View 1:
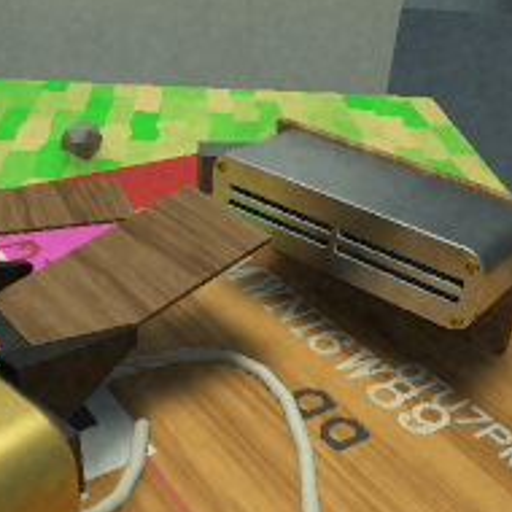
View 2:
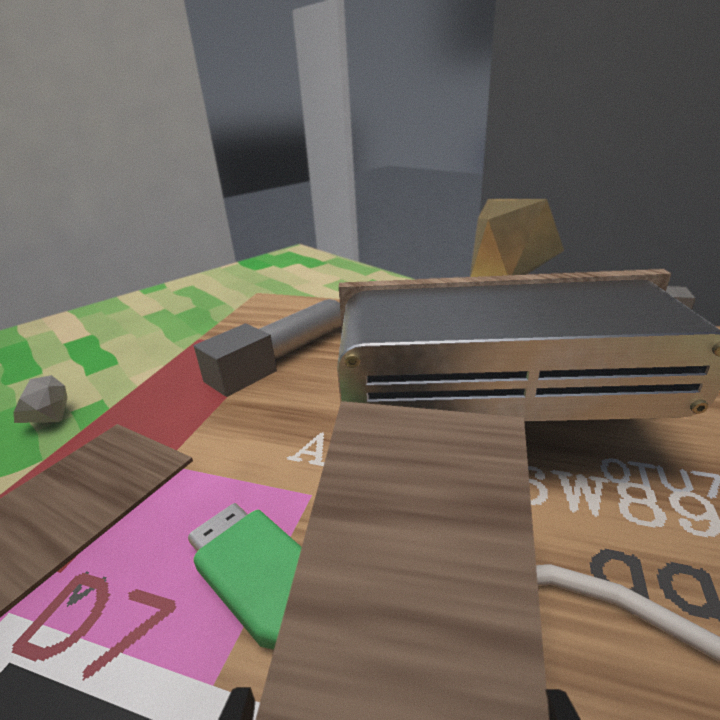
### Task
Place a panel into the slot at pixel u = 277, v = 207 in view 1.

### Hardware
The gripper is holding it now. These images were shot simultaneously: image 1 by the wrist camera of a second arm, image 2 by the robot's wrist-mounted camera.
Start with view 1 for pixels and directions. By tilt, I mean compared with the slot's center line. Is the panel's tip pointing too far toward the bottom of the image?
No
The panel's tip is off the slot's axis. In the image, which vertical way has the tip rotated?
Up
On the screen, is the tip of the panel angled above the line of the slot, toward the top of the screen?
Yes
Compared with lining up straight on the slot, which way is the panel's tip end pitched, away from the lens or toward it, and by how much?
Toward the lens, 16.6°
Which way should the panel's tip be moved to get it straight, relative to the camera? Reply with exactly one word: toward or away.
away
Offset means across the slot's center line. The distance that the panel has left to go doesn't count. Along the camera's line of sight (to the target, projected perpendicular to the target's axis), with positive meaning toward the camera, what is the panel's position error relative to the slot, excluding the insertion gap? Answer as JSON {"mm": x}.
{"mm": -5}
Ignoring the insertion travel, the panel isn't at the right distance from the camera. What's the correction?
Bring it closer to the camera.
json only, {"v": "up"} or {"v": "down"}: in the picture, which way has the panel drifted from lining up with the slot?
{"v": "up"}
